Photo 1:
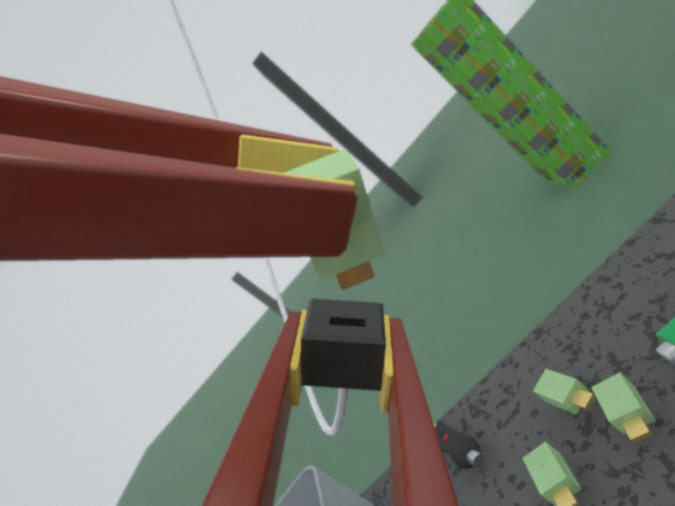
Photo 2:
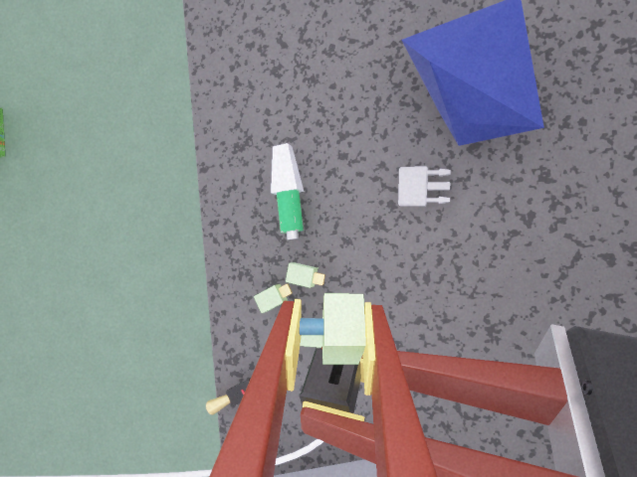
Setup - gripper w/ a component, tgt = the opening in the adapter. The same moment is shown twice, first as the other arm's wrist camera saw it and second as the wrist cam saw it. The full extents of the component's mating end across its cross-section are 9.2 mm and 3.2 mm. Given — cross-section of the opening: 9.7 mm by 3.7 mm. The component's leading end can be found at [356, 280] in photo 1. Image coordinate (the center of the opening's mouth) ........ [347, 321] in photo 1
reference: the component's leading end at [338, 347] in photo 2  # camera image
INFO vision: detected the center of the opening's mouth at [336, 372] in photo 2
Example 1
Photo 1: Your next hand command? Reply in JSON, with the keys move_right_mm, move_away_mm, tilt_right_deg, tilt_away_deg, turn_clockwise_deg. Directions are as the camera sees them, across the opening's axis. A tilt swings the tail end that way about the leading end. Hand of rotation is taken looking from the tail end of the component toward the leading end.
{"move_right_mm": -1.7, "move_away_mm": 1.3, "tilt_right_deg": 19, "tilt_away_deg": 12, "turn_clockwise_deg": 15}
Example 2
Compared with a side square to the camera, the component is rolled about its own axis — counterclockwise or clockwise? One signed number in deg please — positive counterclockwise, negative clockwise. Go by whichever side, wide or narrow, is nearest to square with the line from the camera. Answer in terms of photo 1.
+2
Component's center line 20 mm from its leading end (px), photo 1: [332, 216]
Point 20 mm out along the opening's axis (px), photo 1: [351, 255]
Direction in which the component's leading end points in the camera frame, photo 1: [0.30, 0.76, 0.57]
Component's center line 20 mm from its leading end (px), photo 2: [342, 330]
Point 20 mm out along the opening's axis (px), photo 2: [332, 340]
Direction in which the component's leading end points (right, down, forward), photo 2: [-0.01, 0.52, 0.85]
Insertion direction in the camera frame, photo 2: [0.09, 0.79, 0.60]
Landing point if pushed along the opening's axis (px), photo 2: [340, 369]
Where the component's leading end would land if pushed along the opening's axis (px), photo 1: [354, 324]
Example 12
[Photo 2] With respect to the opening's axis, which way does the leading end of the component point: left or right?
Left
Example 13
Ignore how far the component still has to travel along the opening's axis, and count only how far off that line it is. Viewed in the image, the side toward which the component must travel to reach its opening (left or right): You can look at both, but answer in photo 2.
Left
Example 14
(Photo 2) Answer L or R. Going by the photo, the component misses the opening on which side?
R
